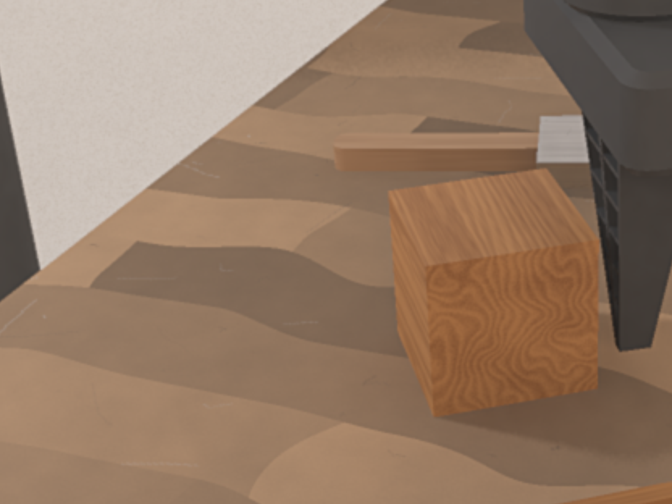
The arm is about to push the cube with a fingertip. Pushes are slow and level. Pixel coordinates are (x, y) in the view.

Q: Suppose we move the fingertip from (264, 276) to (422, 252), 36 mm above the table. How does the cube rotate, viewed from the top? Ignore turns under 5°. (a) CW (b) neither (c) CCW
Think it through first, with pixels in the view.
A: In the view, it goes mostly right.
The center of mass is at (491, 288). Projected to the push's height, it's at (491, 274).
The push's line passes above the center of mass.
Pushing right, above the center of mass, turns it clockwise.
Answer: a
